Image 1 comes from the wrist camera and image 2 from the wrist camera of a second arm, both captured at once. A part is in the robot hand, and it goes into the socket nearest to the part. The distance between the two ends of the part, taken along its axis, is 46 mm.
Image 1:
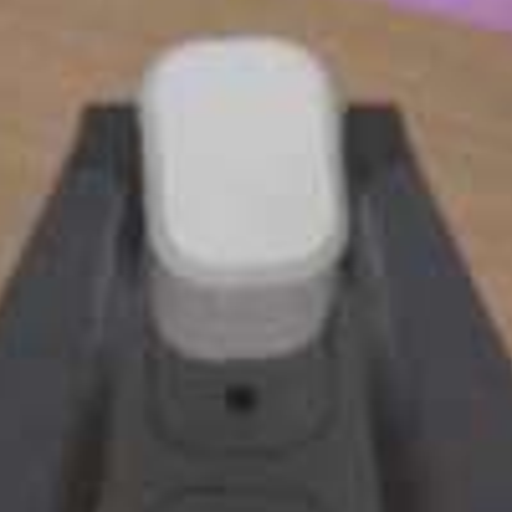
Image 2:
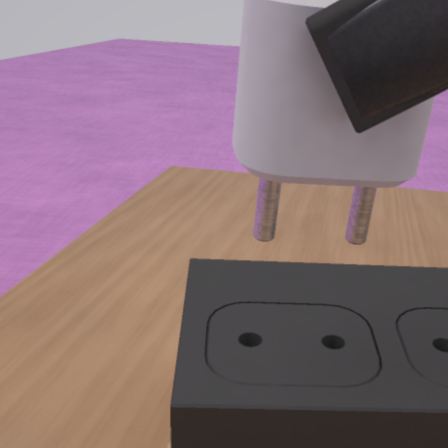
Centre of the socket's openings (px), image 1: [241, 346]
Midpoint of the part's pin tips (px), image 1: [230, 289]
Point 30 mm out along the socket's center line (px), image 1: [244, 275]
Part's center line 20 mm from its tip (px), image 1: [235, 237]
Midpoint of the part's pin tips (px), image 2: [309, 239]
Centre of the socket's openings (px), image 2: [291, 340]
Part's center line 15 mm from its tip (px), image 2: [321, 168]
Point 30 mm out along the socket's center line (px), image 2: [304, 222]
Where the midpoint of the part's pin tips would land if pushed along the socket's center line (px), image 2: [297, 346]
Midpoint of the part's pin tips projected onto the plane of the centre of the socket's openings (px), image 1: [228, 353]
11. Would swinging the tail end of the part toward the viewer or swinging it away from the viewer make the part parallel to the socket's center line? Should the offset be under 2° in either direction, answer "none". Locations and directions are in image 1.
Away
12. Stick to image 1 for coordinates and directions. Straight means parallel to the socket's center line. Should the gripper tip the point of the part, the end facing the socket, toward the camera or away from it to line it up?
Toward the camera
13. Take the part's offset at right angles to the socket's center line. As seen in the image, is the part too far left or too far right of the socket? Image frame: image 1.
Too far left
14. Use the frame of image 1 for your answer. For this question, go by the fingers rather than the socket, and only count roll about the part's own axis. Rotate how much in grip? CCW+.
-5°
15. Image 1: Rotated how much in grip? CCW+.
+5°
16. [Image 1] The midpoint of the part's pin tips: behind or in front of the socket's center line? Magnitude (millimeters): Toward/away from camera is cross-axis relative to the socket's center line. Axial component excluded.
1.2 mm in front
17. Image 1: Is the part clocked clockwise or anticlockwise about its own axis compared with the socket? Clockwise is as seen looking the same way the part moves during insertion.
Anticlockwise
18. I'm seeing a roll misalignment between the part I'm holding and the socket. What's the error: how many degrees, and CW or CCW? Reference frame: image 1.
6° CCW
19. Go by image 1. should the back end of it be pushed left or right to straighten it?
left
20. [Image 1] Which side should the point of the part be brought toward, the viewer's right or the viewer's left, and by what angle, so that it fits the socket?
The viewer's right, 2°
